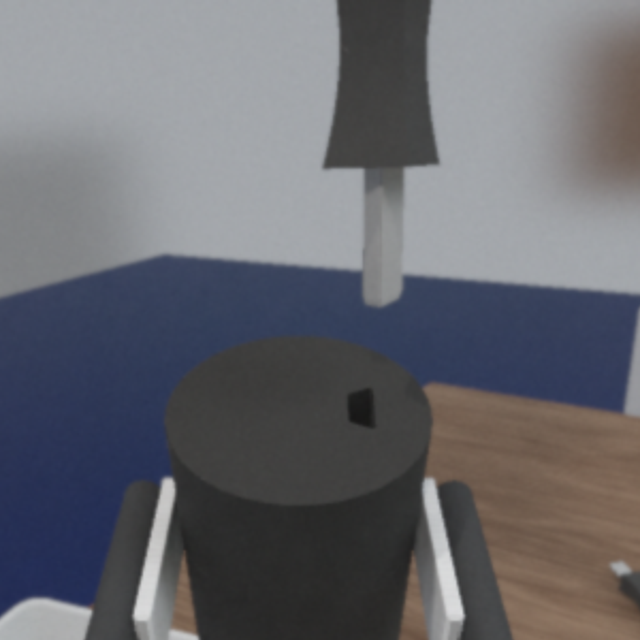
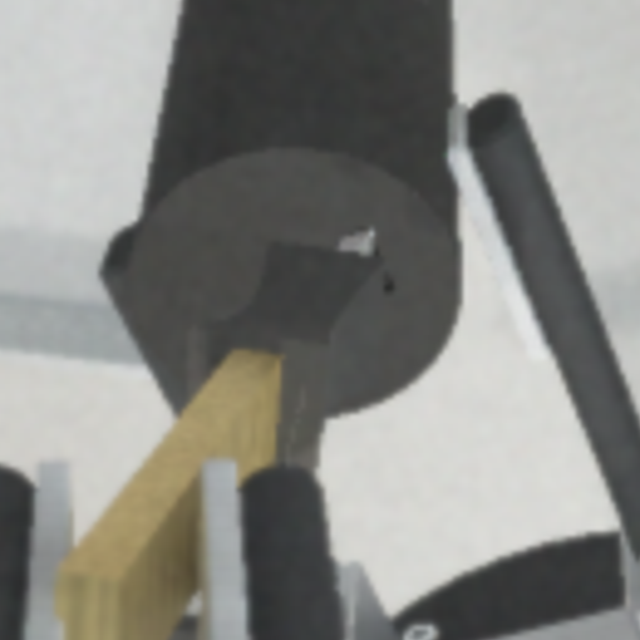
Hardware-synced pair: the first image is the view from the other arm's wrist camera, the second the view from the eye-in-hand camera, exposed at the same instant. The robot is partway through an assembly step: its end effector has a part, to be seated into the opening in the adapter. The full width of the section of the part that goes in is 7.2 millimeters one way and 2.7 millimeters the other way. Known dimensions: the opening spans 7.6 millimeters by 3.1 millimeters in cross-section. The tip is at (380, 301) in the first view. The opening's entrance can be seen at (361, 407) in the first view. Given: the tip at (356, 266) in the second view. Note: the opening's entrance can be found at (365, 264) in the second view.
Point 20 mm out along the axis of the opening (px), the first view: (372, 248)

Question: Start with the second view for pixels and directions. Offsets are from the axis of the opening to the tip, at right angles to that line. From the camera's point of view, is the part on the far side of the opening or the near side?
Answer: The near side

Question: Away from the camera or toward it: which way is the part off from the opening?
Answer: toward
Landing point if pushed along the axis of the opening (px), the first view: (374, 373)
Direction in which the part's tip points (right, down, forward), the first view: [0.03, 0.91, 0.41]
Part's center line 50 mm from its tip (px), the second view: (202, 483)
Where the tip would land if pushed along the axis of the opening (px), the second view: (358, 201)
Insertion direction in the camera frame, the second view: [0.09, -0.67, 0.74]

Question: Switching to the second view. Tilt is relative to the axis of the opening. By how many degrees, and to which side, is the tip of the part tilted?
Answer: 10° to the right

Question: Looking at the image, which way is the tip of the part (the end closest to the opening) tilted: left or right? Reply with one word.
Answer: right

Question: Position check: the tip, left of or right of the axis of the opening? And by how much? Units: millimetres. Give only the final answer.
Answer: Left, 0.8 mm

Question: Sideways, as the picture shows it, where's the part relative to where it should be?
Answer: Too far left
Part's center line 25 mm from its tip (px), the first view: (384, 51)

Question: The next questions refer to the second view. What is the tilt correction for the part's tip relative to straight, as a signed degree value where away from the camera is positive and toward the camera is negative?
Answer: -19°

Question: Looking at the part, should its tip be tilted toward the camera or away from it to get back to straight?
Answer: toward
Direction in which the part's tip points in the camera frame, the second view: [0.27, -0.38, 0.89]
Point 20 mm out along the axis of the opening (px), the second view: (360, 402)

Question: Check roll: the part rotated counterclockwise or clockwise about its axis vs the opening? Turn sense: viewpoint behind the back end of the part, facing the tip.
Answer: Clockwise

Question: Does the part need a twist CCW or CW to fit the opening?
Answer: It needs a 25° twist CCW.

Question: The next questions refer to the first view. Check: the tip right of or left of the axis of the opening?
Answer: Right

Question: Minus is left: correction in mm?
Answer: -1.3 mm
